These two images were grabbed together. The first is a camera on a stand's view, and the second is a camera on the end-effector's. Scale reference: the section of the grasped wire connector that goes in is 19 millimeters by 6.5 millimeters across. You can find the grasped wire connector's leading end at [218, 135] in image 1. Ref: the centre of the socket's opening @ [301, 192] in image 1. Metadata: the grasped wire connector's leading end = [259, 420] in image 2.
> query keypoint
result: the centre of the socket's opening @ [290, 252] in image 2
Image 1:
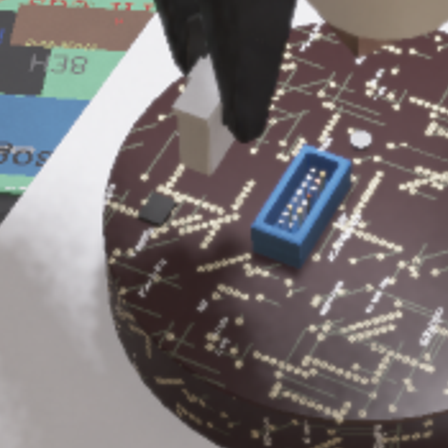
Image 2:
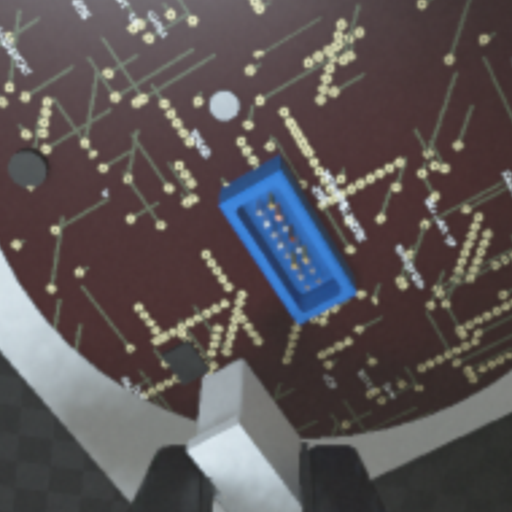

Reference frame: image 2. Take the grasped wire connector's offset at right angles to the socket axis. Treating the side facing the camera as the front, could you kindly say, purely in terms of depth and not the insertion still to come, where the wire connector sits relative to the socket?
Behind it

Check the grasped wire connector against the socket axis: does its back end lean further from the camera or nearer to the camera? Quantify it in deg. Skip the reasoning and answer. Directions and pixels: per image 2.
0.0°

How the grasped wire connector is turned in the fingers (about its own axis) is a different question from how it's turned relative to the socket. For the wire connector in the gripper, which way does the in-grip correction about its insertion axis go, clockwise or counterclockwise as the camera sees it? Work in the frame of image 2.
clockwise

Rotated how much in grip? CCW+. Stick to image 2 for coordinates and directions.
+31.6°

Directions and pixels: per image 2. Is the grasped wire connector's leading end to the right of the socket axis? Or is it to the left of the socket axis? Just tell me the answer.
Left
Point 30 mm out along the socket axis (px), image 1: [300, 85]
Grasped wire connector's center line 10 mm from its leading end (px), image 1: [217, 99]
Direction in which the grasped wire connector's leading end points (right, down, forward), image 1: [0.00, 0.75, 0.66]
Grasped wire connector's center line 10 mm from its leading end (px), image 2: [259, 465]
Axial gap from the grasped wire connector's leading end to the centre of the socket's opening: 21.4 mm
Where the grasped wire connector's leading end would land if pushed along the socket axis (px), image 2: [259, 342]
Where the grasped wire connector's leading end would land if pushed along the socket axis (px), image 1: [221, 210]
